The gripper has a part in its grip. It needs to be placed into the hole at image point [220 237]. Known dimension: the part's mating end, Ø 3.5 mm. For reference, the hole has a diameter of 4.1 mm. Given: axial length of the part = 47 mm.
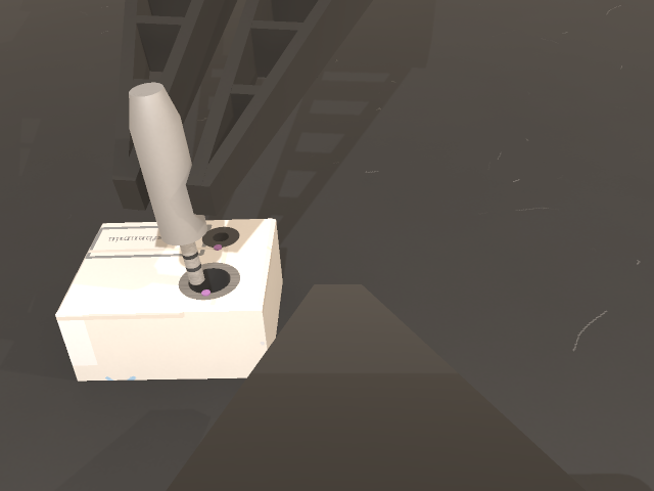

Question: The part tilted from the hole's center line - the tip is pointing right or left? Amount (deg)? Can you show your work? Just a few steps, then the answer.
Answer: Tip at (197, 281)
30 mm back along its center line: (167, 168)
If it were straight, that would be at (175, 166)
The difference has a component of 8.7 px left
At about 4.9 px/mm, that's 8.7 / 4.9 = 1.8 mm
Its rear end leans asin(1.8 / 30) = 3° that way, so its tip points right
Answer: right, 3 degrees
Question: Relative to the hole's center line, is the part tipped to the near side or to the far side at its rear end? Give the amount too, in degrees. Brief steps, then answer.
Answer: If it were straight, the part would be seen about 54° from end-on
It's seen about 54° from end-on
Its rear end leans 54 - 54 = 0°
Answer: 0 degrees
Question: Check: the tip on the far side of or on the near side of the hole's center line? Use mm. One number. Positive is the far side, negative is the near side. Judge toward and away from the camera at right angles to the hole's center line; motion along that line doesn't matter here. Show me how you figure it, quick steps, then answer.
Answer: Tip at (197, 281), hole at (220, 237)
Gap along the axis ≈ 0.2 mm
Pushed straight in, it lands at (197, 282)
Its miss has a component of 40.9 px to the near side
Scale that way ≈ 2.33 px/mm
Offset = 40.9 / 2.33 = 17.6 mm
Answer: -17.6
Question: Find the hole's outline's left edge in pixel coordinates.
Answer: (212, 238)
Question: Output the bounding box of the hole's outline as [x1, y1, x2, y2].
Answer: [212, 232, 229, 241]
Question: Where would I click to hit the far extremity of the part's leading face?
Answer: (197, 278)
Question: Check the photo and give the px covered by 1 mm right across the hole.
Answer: 4.0
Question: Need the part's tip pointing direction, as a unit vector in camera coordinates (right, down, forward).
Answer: [0.11, 0.81, 0.58]
